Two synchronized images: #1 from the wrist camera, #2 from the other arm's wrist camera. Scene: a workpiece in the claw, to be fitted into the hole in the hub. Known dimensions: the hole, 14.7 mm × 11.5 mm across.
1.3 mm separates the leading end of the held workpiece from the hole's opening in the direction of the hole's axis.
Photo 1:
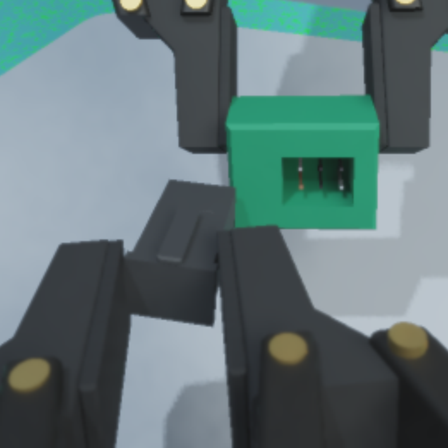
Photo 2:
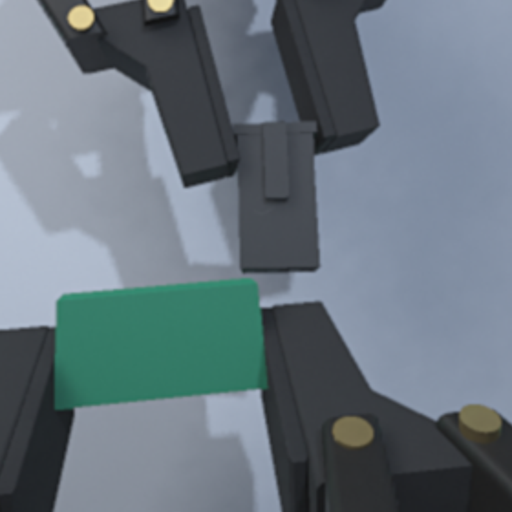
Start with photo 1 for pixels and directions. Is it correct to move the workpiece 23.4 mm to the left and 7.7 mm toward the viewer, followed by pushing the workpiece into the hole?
Not yet. That move goes the wrong way. Tilt the workpiece's back end 4 deg to the right, pivoting on its tip. Roll it 5 deg anticlockwise, as seen from its back end. Move the workpiece 23.4 mm to the right and 7.7 mm toward the viewer. Then push it straight in.
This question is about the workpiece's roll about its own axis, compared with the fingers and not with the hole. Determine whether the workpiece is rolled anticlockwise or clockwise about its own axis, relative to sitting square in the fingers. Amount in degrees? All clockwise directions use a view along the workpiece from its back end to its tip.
Clockwise, 5 deg
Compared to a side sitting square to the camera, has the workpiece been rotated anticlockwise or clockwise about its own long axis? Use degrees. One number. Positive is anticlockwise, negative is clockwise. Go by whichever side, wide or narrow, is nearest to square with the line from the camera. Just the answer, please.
16
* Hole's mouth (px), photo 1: [317, 182]
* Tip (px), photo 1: [202, 205]
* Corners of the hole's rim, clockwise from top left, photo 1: [281, 157], [354, 157], [353, 206], [282, 206]
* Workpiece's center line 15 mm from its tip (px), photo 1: [185, 249]
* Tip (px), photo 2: [279, 271]
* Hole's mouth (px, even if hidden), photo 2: [144, 289]
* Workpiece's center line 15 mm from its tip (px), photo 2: [276, 189]
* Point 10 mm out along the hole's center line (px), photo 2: [142, 230]
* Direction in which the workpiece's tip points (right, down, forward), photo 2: [0.02, 0.94, -0.33]
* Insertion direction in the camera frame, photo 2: [0.08, 0.94, -0.32]
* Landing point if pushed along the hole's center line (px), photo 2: [280, 278]
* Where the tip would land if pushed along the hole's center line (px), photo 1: [203, 201]
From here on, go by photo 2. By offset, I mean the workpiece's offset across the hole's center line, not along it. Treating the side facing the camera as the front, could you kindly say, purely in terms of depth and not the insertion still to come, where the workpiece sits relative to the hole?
Behind it
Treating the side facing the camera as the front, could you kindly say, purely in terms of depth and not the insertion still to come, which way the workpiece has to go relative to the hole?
Toward the front
